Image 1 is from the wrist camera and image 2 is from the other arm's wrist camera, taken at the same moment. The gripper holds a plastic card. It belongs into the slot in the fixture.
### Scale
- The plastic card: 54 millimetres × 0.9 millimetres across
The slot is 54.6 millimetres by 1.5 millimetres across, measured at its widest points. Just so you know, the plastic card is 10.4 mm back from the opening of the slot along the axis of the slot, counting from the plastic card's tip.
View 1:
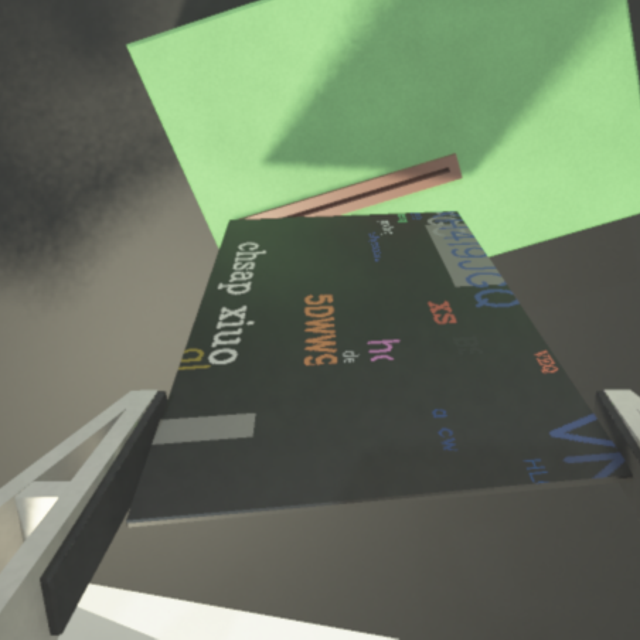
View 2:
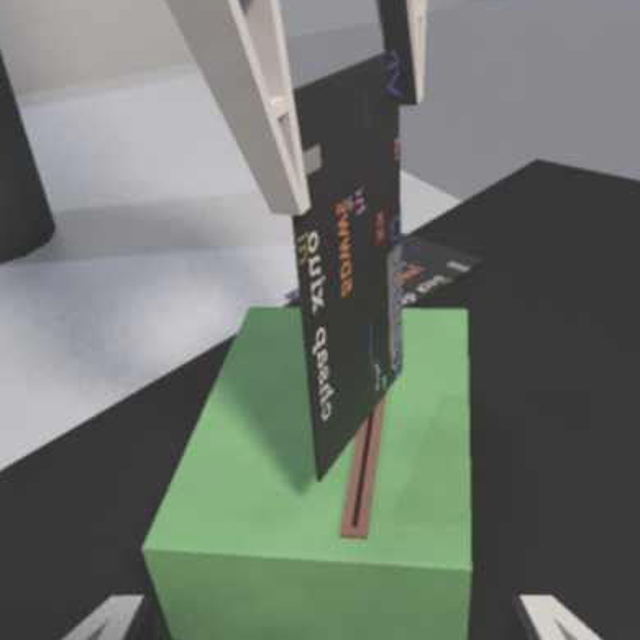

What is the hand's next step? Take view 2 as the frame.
Swing the plastic card's tail end 5° toward the viewer, pivoting on its leading end. Turn it 17° anticlockwise, as seen from its tail end. Then guide it straight in.
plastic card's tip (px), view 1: (345, 216)
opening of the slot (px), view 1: (345, 200)
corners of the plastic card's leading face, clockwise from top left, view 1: (235, 219), (451, 210), (451, 214), (235, 222)
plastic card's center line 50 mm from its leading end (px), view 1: (363, 325)
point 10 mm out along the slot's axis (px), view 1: (344, 215)
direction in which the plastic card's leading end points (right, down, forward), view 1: [-0.12, -0.34, 0.93]
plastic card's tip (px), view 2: (364, 420)
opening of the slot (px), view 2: (365, 450)
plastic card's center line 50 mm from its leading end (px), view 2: (355, 239)
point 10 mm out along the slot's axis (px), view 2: (364, 422)
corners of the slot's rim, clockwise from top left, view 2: (372, 390), (377, 391), (357, 524), (351, 524)
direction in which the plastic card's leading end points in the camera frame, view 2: [0.06, 0.85, 0.52]
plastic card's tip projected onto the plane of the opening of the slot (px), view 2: (366, 450)
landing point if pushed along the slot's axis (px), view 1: (346, 200)

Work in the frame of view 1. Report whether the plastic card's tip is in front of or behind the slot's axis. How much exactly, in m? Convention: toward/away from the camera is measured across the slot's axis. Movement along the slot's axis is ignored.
0.0000 m

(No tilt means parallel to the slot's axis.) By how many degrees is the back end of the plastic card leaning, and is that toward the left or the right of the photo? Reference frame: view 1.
4°, toward the right.

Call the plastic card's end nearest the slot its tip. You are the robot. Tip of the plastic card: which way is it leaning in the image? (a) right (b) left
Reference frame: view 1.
b
